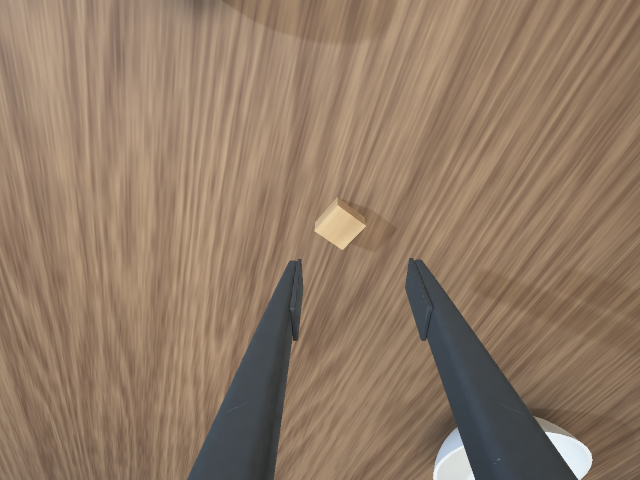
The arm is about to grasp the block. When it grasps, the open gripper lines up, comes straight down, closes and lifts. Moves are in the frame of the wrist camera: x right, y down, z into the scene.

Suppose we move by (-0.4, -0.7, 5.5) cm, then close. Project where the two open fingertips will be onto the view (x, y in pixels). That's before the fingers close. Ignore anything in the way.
(300, 253) and (376, 253)

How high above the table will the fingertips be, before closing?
0.6 cm

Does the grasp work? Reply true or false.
false
